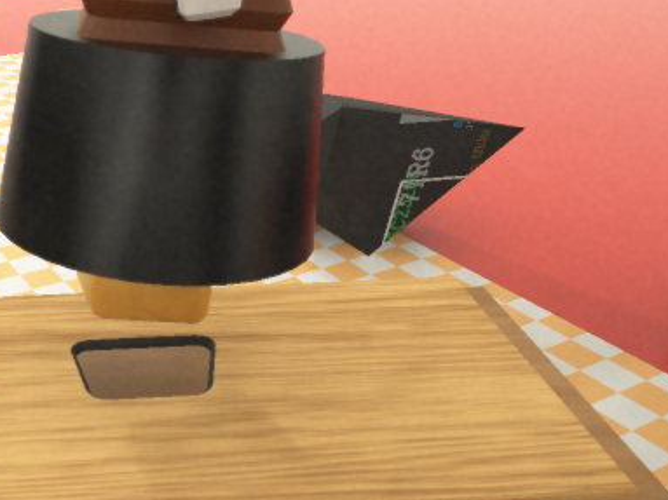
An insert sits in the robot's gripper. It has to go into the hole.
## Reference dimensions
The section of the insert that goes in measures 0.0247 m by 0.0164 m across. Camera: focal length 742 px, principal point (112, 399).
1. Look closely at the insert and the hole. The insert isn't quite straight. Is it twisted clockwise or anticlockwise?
clockwise
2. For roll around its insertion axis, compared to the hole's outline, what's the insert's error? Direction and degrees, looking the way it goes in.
Clockwise 2.2°
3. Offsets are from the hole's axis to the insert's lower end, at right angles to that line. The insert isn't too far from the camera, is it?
Yes, it is.
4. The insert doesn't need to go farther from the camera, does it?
No, it doesn't.
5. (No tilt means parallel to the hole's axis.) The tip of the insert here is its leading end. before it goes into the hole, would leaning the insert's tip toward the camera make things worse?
yes
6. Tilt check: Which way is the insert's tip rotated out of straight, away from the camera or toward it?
The tip is rotated 3.3° toward the camera.
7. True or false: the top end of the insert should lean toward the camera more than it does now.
True
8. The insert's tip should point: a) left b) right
b
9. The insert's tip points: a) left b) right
a
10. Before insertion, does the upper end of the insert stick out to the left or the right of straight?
right
